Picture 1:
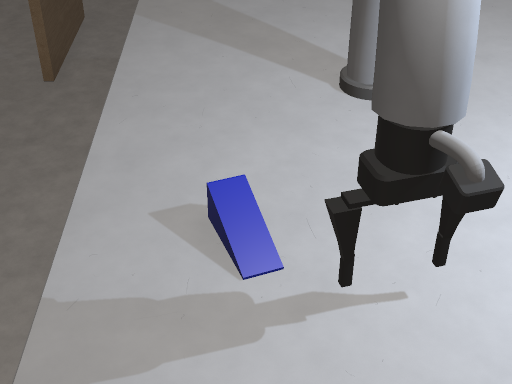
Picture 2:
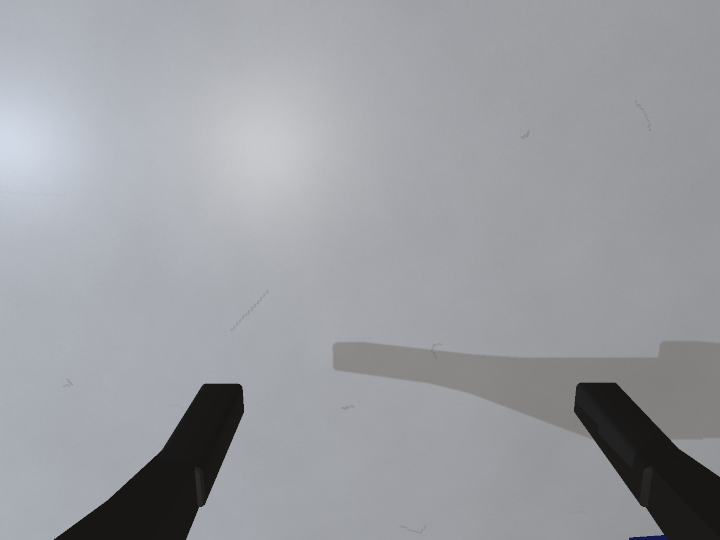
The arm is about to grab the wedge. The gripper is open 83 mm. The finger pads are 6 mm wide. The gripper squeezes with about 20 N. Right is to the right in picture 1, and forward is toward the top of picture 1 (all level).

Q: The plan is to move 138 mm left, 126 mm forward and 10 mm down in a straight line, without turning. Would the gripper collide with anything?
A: Yes
